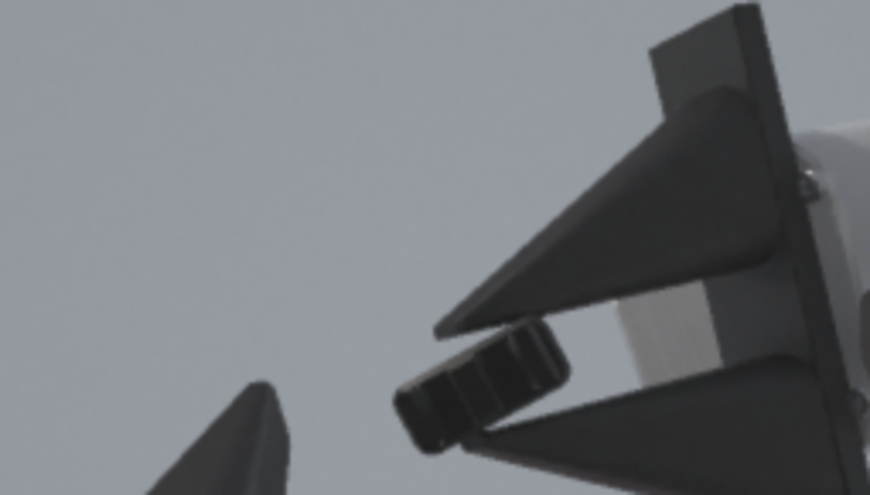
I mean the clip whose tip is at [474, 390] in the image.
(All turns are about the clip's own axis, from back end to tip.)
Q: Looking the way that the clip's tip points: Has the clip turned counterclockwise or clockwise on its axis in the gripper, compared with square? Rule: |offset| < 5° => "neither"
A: clockwise
